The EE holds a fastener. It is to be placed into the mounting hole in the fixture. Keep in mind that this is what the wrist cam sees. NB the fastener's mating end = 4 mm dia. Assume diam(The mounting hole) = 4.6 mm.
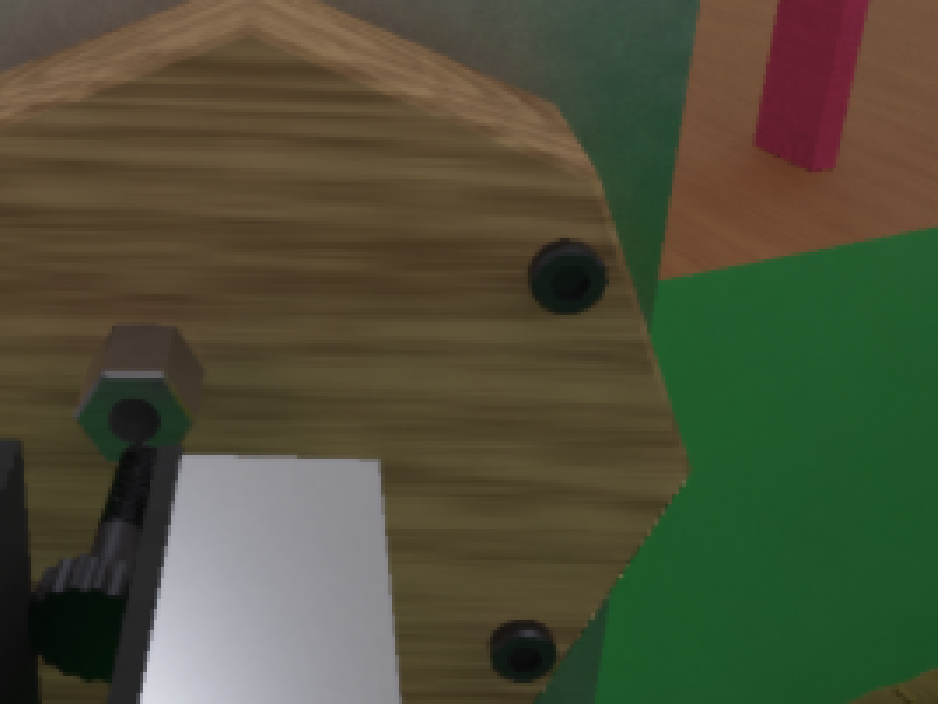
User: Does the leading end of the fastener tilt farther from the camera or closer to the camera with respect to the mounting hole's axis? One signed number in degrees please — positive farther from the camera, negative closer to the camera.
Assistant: -8

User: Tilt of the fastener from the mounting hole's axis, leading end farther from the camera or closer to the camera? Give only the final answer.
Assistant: closer

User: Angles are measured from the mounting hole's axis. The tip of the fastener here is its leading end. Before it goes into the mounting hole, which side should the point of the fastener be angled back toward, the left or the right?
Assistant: It should be angled back toward the left.
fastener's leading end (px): (144, 460)
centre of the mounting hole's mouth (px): (134, 421)
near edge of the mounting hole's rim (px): (139, 398)
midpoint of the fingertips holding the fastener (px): (97, 580)
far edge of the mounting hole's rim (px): (129, 442)
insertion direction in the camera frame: [0.00, -0.37, 0.93]
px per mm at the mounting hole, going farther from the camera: 9.8
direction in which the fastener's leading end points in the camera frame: [0.09, -0.47, 0.88]
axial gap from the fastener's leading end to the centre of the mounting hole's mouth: 6 mm
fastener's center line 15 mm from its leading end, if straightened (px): (117, 586)
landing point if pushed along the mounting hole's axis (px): (153, 418)
